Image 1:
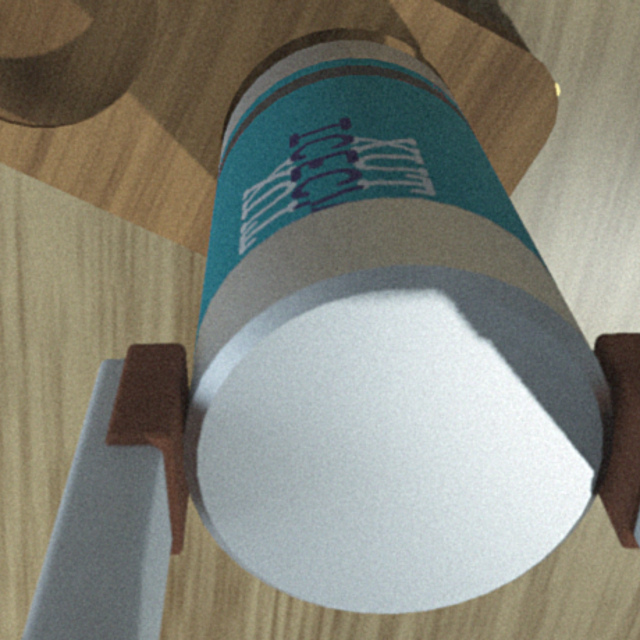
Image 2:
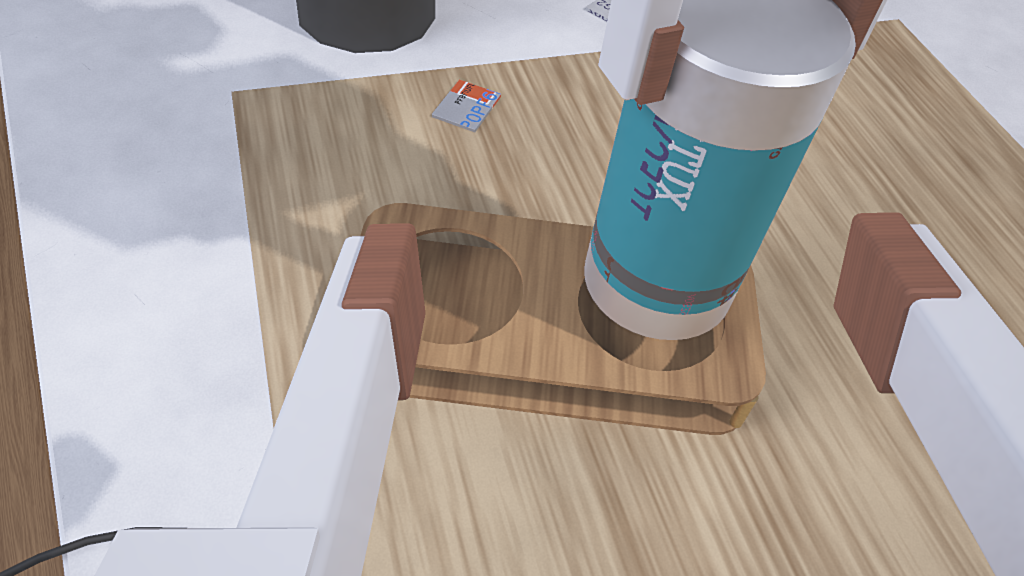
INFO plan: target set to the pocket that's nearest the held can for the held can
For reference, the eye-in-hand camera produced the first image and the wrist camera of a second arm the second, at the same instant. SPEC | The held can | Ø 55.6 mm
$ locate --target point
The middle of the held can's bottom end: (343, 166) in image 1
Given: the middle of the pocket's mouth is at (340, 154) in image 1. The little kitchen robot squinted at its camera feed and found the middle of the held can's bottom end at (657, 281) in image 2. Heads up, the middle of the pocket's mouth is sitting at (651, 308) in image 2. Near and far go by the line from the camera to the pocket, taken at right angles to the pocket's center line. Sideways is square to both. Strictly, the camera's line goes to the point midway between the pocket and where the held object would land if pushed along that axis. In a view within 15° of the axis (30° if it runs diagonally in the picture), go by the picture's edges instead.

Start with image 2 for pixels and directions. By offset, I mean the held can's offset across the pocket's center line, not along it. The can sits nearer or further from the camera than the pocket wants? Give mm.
Further, 1.3 mm.

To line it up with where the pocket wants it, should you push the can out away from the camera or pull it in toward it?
Pull in

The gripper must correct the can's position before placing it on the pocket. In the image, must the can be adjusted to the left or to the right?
To the right
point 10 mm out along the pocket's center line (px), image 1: (342, 168)
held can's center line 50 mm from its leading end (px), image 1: (360, 259)
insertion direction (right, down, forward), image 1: [0.02, -0.55, 0.84]
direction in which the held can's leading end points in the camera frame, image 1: [0.02, -0.55, 0.83]
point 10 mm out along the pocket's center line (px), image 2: (657, 292)
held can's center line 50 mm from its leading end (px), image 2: (691, 186)
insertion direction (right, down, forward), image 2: [-0.08, 0.62, 0.78]
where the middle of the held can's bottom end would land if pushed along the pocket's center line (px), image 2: (649, 304)
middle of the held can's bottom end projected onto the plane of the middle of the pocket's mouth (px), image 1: (340, 146)
